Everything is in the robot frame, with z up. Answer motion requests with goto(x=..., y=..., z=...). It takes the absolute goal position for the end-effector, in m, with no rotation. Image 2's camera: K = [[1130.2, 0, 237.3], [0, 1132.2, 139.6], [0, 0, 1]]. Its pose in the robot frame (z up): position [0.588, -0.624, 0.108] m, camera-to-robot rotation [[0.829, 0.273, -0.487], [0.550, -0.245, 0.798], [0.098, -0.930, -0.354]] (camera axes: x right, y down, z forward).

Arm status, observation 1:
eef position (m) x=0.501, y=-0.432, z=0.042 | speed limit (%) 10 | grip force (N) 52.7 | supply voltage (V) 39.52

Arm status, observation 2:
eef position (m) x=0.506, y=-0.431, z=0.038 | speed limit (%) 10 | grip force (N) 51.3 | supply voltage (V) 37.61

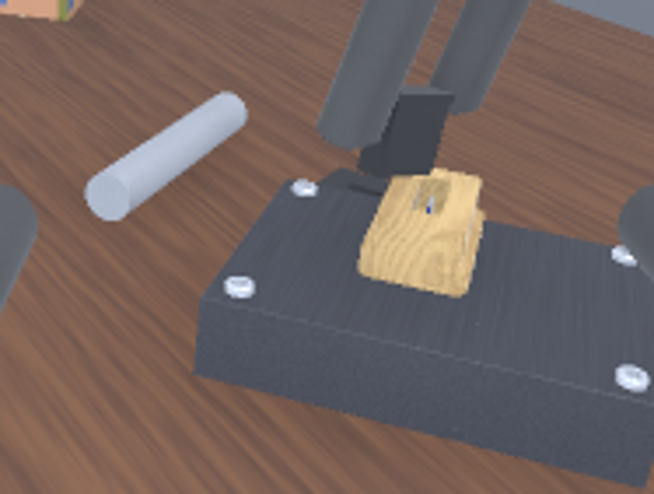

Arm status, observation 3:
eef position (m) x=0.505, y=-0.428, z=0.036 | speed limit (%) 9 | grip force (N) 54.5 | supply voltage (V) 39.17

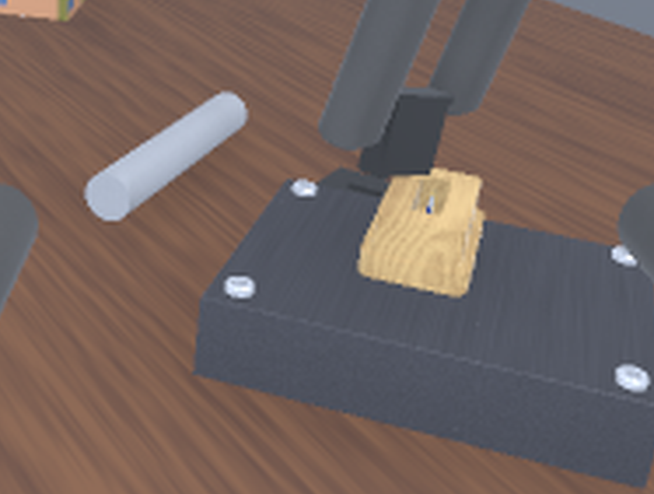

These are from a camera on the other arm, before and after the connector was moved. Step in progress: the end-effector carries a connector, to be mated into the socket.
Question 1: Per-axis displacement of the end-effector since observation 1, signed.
x=0.004, y=0.004, z=-0.006

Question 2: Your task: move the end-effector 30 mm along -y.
goto(x=0.505, y=-0.458, z=0.036)
